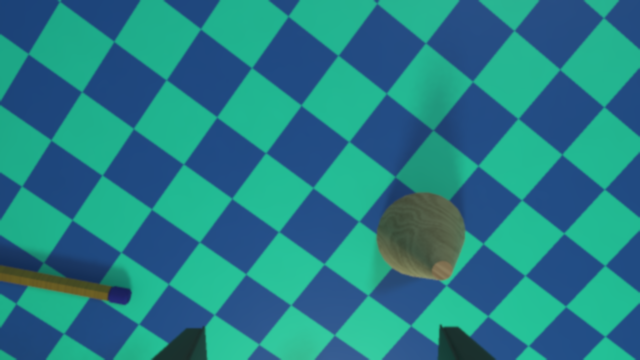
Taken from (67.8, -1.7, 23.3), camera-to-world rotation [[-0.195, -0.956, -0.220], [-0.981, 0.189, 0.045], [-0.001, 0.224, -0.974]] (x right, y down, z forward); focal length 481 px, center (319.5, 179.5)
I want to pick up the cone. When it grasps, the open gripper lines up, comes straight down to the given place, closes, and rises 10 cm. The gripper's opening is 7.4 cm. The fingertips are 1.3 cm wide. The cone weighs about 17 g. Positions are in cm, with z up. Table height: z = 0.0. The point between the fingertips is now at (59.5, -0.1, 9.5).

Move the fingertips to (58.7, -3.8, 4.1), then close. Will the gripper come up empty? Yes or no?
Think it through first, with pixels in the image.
Open fingertips: (325, 274) and (498, 273)
Their height above the table: 4.1 cm
Way in: clear.
The fingers overlap it by 0.3 cm from their tips.
Width at the pads: 1.1 cm
Once gripped, the pads press on it about 20° from head-on.
Weight: about 17 g
Center of mass: (426, 244), 0.1 cm horizontally from the middle of where it's gripped
The pads can hold that.
Answer: No

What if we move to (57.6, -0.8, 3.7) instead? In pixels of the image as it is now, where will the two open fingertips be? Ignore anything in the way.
(263, 304) and (430, 303)

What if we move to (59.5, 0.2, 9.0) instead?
(200, 337) and (426, 336)

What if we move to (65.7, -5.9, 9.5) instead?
(349, 116) and (609, 114)
